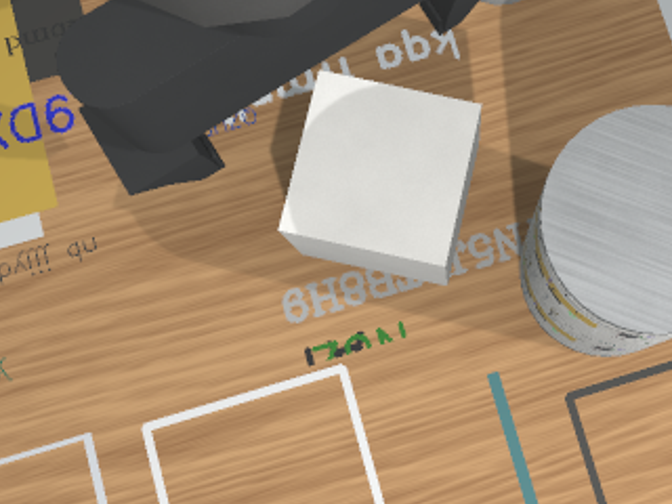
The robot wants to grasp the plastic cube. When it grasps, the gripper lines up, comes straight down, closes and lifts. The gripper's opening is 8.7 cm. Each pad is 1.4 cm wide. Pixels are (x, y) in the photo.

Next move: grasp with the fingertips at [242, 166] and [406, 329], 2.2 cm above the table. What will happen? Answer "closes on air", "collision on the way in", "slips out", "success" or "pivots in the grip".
slips out
